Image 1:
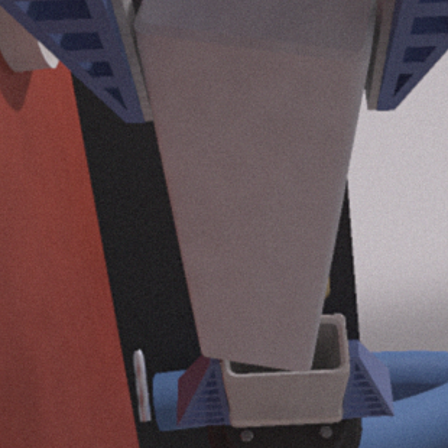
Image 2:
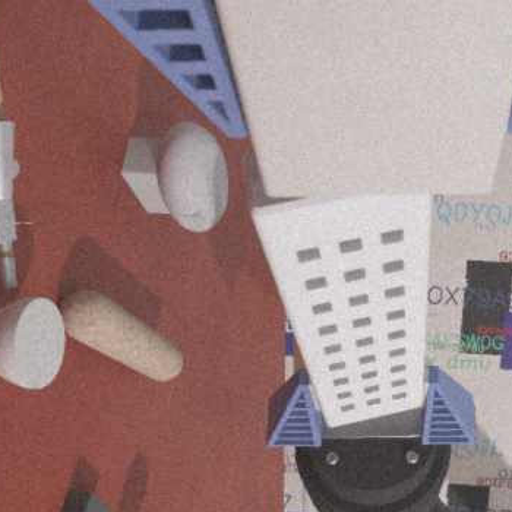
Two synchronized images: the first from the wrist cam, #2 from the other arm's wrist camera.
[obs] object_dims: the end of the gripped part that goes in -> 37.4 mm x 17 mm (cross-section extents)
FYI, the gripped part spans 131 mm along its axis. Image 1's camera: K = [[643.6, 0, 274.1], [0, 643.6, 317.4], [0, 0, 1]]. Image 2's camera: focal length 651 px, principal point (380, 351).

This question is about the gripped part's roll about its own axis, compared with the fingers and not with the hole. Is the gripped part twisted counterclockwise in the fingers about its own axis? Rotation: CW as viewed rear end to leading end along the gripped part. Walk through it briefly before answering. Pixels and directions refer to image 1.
Across its leading end, its midline runs from (208, 335) to (310, 351)
Square in the fingers, that would run from (207, 344) to (310, 341)
So it's rolled about 12° clockwise
Final answer: No
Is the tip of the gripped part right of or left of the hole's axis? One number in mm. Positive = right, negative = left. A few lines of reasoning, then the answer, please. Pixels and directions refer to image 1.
Leading end at (259, 343), hole at (284, 346)
Gap along the axis ≈ 2.9 mm
Pushed straight in, it lands at (259, 346)
Its miss has a component of 25.0 px left
Scale that way ≈ 2.9 px/mm
Offset = 25.0 / 2.9 = 8.6 mm
Final answer: -8.6
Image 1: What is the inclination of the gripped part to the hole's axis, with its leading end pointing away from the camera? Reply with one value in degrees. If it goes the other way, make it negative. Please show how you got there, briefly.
Leading end at (259, 343)
50 mm back along its center line: (259, 267)
If it were straight, that would be at (252, 270)
The difference has a component of 2.2 px farther from the camera
At about 3.21 px/mm, that's 2.2 / 3.21 = 0.7 mm
Its rear end leans asin(0.7 / 50) = 1° that way, so its leading end points closer to the camera
Final answer: -1
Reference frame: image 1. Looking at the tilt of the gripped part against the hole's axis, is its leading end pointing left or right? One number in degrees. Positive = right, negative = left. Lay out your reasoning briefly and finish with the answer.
Leading end at (259, 343)
50 mm back along its center line: (259, 267)
If it were straight, that would be at (252, 270)
The difference has a component of 6.6 px right
At about 3.7 px/mm, that's 6.6 / 3.7 = 1.8 mm
Its rear end leans asin(1.8 / 50) = 2° that way, so its leading end points left
Final answer: -2
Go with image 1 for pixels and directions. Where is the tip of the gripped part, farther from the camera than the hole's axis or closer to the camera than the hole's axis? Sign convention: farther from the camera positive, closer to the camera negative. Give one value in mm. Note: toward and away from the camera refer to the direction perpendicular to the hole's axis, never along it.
0.5
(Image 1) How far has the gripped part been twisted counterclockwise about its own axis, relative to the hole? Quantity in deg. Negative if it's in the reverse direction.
-12
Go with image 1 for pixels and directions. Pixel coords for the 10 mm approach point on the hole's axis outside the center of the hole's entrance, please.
(284, 334)
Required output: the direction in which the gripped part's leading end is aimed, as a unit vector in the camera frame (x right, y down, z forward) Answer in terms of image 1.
[-0.02, 0.44, 0.90]
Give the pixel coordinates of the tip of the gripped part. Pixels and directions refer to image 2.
(334, 162)
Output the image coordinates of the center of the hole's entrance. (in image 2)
(377, 149)
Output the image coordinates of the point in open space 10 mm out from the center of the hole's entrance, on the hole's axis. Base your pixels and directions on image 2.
(378, 182)
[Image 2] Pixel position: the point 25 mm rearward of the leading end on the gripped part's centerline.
(346, 235)
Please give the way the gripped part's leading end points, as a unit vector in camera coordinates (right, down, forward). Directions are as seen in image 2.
[-0.04, -0.43, -0.90]
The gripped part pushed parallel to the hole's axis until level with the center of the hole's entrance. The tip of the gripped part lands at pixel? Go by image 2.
(333, 152)
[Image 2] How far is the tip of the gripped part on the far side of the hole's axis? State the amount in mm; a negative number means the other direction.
-0.1
